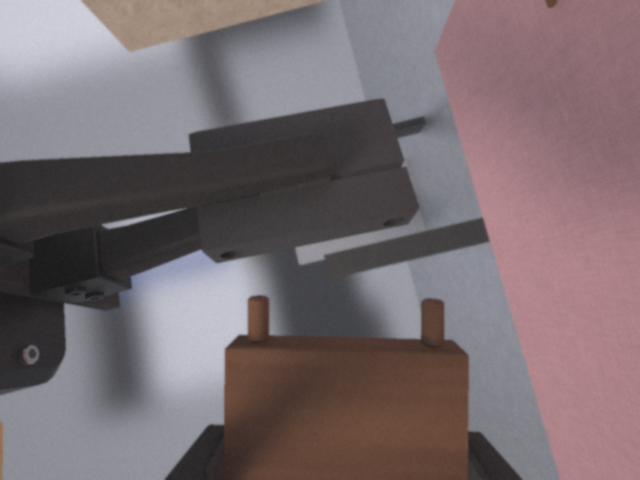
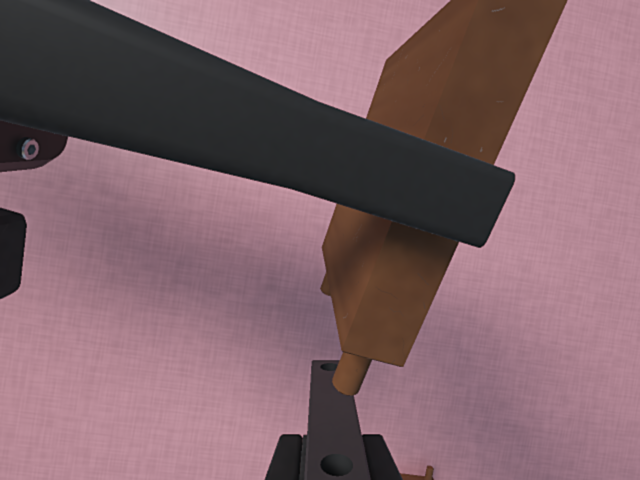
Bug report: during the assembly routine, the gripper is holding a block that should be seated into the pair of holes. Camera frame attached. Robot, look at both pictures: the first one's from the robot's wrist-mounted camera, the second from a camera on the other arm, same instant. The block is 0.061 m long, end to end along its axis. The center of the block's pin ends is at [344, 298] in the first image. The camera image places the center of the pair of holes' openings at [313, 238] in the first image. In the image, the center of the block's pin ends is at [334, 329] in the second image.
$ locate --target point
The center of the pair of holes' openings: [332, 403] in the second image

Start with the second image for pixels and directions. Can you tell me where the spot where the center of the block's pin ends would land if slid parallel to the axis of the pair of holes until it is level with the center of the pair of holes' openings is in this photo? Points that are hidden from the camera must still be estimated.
[334, 394]

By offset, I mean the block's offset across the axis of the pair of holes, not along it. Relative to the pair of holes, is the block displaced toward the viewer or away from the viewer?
Away from the viewer

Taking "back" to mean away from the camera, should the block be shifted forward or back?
forward

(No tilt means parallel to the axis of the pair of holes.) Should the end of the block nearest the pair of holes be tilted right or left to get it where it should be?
right

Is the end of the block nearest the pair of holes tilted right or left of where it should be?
left

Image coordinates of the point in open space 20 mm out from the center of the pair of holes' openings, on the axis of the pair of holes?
[332, 309]

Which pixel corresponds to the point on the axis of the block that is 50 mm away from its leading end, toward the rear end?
[421, 97]

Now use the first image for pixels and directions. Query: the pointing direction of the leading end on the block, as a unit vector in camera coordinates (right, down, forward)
[0.01, -1.00, -0.01]

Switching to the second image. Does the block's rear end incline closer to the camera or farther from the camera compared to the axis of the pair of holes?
Closer

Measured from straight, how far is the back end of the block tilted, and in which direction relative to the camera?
11.8°, toward the camera

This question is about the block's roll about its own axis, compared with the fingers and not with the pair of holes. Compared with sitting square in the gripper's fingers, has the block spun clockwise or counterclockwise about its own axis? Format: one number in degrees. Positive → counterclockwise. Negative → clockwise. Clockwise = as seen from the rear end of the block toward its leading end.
1.4

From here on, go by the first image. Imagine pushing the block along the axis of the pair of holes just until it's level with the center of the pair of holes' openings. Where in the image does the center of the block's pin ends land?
[329, 235]

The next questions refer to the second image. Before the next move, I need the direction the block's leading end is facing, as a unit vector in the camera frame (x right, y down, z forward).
[-0.31, 0.92, 0.25]

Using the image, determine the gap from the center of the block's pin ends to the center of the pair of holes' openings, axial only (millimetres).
14.6 mm

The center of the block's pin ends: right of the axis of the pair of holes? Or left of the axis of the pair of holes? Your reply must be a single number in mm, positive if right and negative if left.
0.4

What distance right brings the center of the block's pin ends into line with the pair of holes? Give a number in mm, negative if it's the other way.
-0.4

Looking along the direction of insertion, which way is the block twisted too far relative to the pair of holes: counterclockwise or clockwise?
counterclockwise

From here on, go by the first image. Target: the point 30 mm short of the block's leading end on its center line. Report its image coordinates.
[343, 435]
